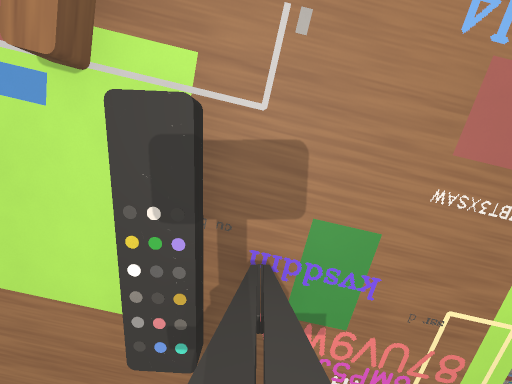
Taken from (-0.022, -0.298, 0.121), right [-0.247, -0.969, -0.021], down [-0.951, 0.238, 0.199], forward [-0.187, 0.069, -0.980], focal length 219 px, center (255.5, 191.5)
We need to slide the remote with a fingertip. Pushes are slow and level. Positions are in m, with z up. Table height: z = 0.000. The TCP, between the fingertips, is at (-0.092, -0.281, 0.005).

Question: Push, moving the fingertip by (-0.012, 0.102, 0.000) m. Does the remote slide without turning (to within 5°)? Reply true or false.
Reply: false
